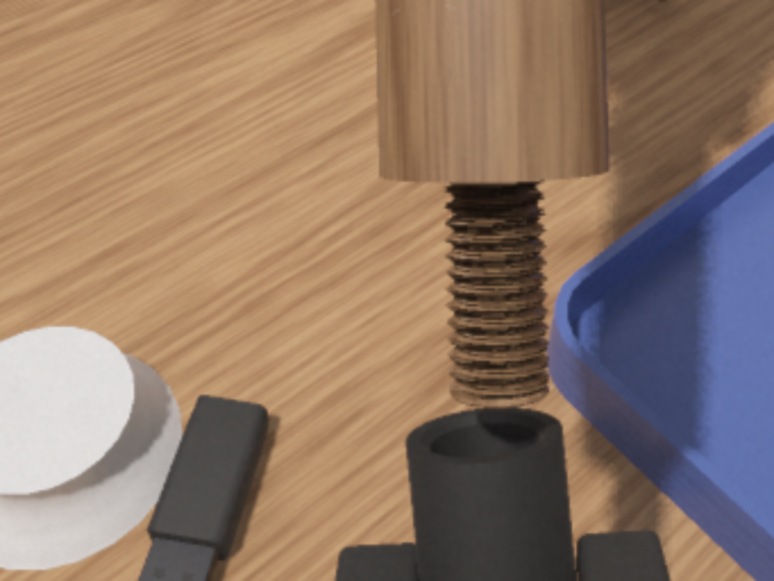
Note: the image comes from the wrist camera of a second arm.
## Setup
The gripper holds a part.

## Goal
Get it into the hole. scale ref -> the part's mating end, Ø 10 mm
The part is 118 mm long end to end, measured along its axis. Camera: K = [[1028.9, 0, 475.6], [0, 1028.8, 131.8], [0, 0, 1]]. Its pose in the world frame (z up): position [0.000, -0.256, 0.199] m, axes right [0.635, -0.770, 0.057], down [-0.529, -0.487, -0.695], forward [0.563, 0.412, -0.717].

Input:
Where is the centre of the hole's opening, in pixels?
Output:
[483, 433]

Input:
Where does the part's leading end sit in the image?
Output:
[499, 393]

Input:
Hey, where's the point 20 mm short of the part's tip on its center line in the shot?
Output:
[494, 187]

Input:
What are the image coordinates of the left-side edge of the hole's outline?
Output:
[429, 438]

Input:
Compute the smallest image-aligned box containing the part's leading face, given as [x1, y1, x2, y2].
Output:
[449, 379, 548, 409]

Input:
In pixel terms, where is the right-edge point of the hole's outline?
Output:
[538, 427]

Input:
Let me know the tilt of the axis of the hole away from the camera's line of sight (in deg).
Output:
71

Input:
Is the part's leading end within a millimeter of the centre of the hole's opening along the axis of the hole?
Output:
No

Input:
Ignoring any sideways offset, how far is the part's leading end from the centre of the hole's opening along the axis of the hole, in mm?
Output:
5.0 mm

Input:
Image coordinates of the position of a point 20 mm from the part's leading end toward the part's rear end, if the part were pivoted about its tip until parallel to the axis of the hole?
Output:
[479, 188]

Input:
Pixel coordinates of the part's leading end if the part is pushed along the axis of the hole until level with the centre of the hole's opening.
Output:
[504, 444]

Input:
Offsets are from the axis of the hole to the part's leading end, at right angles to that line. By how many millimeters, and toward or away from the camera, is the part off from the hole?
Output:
3.6 mm toward the camera.

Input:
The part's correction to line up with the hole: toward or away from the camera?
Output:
Away

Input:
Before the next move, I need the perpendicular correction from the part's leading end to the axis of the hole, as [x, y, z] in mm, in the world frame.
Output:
[0.8, 3.0, -2.7]

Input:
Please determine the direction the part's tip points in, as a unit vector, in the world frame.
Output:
[-0.49, -0.49, -0.72]

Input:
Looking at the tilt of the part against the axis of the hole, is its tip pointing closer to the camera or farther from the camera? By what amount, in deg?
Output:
1 degree closer

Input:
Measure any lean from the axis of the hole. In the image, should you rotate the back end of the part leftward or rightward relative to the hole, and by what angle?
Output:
Leftward, 4°

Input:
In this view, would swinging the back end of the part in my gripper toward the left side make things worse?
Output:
No

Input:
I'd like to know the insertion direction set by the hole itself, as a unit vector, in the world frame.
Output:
[-0.44, -0.54, -0.72]

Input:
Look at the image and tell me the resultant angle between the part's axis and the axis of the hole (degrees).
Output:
4
